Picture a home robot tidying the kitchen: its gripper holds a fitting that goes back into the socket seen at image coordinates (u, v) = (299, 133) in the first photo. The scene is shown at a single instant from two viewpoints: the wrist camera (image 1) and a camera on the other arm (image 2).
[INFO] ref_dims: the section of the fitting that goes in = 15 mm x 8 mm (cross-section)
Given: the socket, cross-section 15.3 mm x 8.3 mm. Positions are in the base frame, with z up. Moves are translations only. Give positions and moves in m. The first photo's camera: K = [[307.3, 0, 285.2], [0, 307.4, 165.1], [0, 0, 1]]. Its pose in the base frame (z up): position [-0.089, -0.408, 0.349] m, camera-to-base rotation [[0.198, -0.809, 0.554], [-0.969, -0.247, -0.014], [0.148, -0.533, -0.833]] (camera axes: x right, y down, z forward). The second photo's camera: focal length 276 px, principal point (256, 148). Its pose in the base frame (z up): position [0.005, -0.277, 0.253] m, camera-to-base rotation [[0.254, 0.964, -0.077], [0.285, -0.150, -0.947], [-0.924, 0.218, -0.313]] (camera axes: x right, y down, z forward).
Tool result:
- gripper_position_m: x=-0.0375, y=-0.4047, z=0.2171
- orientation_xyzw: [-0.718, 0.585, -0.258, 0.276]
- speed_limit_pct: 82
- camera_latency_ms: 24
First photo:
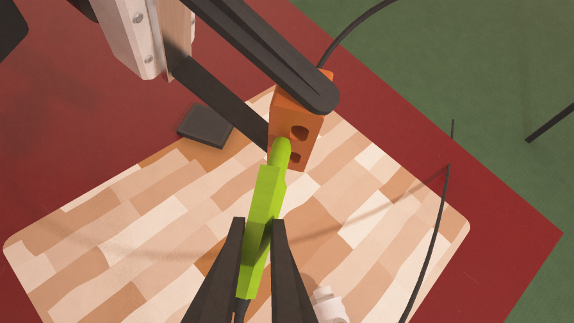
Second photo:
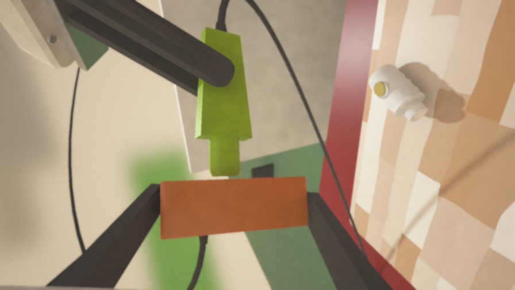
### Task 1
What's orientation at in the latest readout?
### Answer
[-0.718, 0.585, -0.258, 0.276]
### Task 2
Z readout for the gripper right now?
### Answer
0.2171 m
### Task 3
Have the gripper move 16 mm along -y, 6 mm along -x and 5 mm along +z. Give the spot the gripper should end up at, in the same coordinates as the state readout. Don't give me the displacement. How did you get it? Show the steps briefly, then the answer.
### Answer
Now at x=-0.0375, y=-0.4047, z=0.2171
Move by x=-0.0060, y=-0.0160, z=0.0050
x: -0.0375 - 0.0060 = -0.0435
y: -0.4047 - 0.0160 = -0.4207
z: 0.2171 + 0.0050 = 0.2221
Answer: x=-0.0435, y=-0.4207, z=0.2221
